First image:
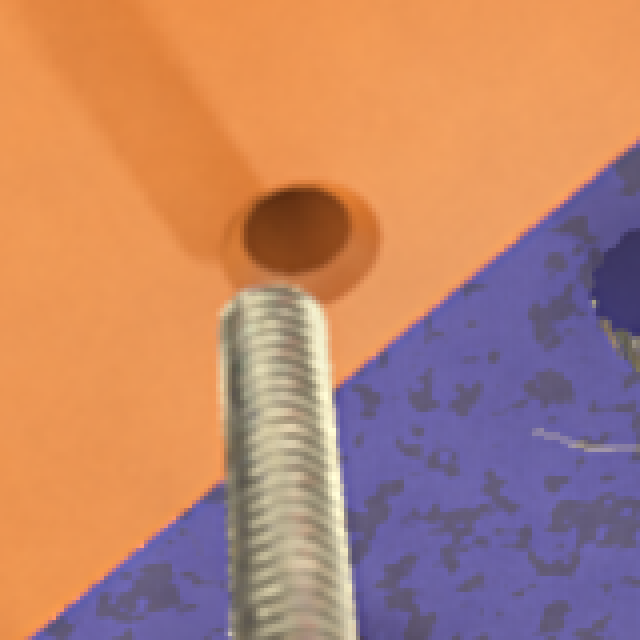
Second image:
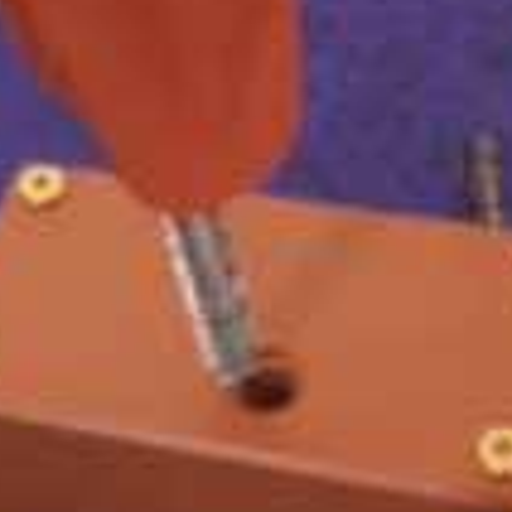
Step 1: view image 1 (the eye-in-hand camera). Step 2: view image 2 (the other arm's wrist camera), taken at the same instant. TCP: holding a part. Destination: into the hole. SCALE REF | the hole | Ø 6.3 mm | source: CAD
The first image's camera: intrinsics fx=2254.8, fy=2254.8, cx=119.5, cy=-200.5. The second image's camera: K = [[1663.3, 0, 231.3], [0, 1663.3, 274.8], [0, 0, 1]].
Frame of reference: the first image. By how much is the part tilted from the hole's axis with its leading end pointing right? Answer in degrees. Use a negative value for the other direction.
7
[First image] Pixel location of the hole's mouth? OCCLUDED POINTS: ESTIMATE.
(300, 246)
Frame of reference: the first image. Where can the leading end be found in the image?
(271, 321)
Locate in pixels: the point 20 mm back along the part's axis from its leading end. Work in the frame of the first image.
(291, 606)
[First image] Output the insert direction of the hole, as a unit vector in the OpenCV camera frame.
[-0.10, -0.45, 0.89]
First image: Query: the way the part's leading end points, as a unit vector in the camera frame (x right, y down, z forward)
[0.01, -0.47, 0.88]
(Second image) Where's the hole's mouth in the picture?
(265, 381)
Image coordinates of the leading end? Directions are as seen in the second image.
(232, 361)
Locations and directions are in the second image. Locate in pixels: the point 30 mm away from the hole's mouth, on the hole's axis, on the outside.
(232, 192)
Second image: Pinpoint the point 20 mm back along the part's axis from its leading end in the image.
(195, 225)
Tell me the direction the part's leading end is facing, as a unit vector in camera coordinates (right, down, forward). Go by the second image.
[0.19, 0.71, 0.68]
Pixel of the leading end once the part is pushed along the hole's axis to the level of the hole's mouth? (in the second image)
(236, 378)
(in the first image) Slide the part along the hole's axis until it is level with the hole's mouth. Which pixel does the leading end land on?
(262, 285)
